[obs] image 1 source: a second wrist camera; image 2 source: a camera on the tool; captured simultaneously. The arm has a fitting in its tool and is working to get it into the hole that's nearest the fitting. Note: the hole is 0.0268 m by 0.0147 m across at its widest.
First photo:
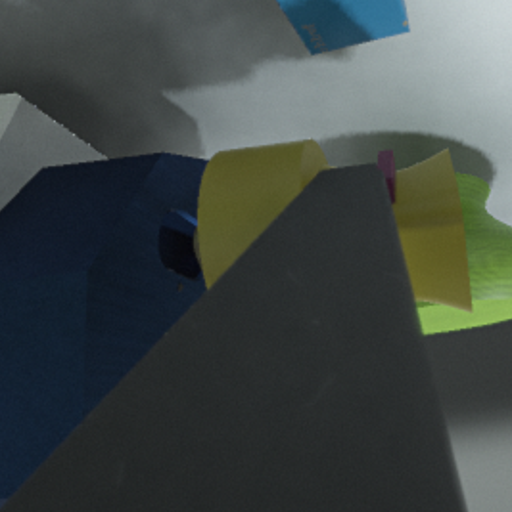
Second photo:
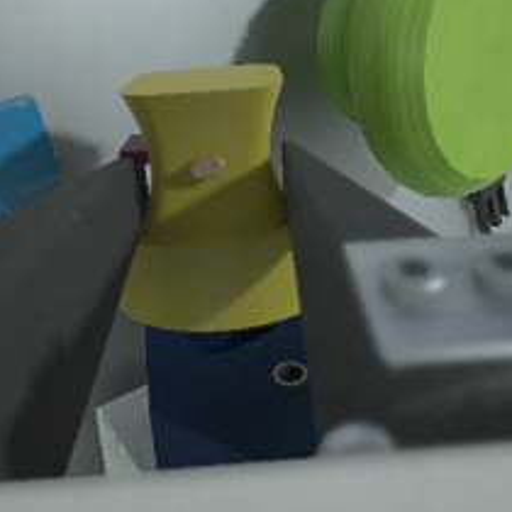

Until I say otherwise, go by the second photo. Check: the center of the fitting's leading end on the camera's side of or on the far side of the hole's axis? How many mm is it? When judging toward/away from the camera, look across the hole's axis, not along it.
camera's side, 7.9 mm
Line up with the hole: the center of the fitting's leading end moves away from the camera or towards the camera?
away
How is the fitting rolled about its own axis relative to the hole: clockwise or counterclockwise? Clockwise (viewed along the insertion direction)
clockwise
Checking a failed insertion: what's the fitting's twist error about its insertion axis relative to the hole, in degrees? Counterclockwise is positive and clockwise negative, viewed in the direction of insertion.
-35°
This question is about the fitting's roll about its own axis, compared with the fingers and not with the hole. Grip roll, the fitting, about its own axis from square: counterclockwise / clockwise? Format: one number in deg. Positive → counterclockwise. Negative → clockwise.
0
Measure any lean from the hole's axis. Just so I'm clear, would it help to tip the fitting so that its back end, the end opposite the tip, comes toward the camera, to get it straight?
No
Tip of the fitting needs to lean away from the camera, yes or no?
No
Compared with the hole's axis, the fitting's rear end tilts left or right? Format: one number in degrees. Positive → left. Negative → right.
1
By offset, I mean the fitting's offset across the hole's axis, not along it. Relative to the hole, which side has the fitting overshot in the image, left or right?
Left
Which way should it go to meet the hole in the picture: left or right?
Right
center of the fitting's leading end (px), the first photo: (211,257)
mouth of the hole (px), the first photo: (187,245)
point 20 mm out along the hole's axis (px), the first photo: (257,236)
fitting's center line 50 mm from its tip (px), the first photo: (399,233)
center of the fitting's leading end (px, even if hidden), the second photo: (228,313)
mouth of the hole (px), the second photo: (235,327)
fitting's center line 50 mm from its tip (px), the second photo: (211,141)
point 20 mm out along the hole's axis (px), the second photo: (231,267)
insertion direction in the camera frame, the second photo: [0.04, 0.95, 0.30]
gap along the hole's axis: 10.2 mm
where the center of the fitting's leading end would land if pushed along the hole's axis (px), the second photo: (230,344)
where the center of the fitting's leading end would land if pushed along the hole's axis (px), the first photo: (172,262)
